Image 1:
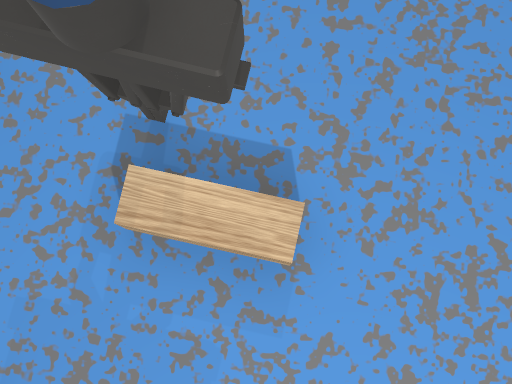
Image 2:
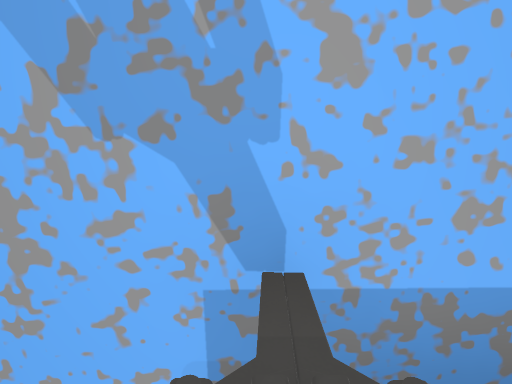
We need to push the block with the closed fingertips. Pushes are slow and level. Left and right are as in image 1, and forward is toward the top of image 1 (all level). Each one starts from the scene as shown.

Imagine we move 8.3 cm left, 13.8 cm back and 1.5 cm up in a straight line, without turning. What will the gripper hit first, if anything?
The block

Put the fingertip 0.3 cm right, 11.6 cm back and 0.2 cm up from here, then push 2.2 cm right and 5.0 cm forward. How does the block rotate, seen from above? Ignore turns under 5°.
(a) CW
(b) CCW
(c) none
a

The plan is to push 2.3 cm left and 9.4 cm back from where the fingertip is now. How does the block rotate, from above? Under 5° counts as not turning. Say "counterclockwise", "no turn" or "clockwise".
counterclockwise

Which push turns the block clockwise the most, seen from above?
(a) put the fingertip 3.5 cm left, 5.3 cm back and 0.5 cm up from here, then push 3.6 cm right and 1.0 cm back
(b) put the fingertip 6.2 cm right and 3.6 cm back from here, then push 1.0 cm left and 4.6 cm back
(b)

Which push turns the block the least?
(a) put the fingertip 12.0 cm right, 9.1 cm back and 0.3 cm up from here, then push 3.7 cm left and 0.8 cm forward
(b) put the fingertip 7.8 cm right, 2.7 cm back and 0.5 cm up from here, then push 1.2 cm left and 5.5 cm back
(a)

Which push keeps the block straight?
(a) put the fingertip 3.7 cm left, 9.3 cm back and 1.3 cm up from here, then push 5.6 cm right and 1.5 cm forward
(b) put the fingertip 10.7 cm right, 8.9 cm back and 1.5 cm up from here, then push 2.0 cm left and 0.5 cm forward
(b)
